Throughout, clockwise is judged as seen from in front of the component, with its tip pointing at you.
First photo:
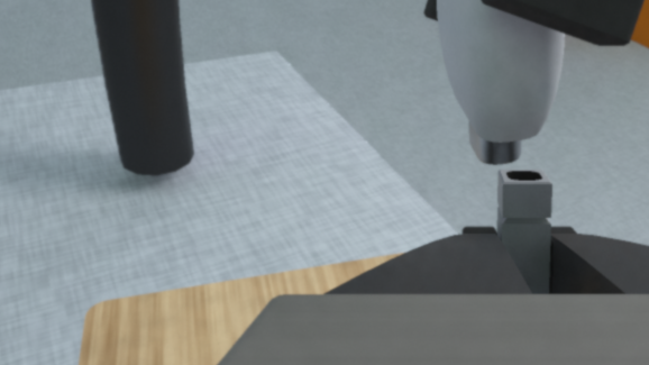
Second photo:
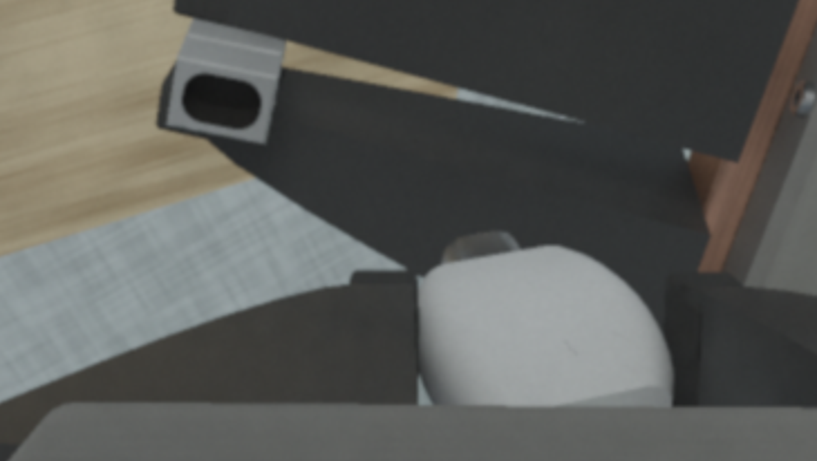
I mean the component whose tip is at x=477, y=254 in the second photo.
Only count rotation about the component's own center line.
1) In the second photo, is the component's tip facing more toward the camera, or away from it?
away

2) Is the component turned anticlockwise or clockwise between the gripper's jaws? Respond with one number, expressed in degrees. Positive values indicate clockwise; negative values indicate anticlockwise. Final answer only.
-1.0
